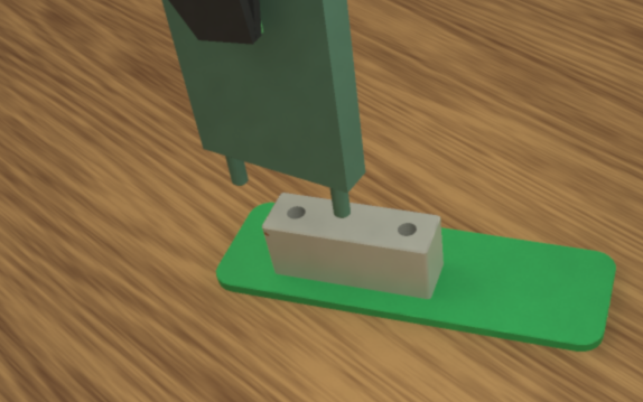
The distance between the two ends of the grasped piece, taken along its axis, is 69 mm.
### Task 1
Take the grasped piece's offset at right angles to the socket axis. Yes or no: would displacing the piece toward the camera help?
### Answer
Yes

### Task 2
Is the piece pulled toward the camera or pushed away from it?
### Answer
pushed

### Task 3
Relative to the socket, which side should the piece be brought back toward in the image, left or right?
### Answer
Right

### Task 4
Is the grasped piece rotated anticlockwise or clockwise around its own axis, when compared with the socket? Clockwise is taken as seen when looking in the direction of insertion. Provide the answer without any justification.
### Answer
Clockwise

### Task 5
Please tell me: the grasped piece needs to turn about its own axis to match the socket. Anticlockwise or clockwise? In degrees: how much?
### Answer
11 degrees anticlockwise
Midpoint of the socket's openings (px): (350, 220)
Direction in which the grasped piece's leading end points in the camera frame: [0.01, 0.66, 0.75]
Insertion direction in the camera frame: [0.03, 0.64, 0.77]

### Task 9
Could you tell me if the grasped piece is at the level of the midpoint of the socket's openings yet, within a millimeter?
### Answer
No
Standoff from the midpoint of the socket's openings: 7 mm
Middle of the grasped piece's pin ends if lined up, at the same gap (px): (347, 198)
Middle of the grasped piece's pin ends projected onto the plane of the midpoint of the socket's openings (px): (295, 219)
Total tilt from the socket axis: 2 degrees
